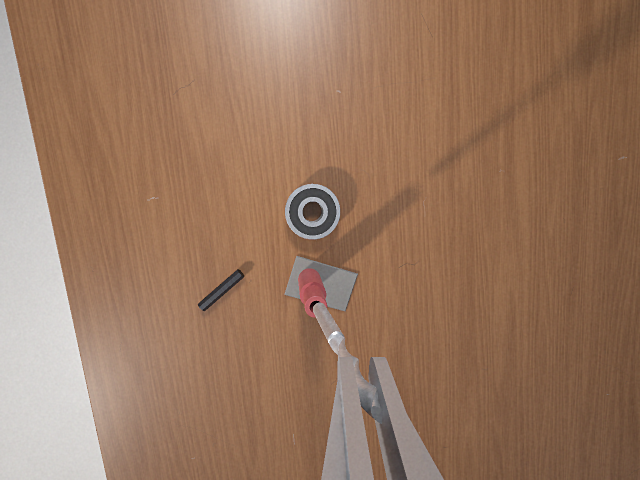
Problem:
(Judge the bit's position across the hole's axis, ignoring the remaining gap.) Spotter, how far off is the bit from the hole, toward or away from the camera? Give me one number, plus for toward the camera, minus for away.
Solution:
+3.1 mm

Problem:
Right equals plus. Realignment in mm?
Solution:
-1.4 mm

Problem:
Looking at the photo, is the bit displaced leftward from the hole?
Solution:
No

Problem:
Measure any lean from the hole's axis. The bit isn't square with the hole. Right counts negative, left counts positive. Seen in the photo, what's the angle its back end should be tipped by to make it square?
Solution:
6°

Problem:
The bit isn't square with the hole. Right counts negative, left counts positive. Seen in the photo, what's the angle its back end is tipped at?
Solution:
-6°
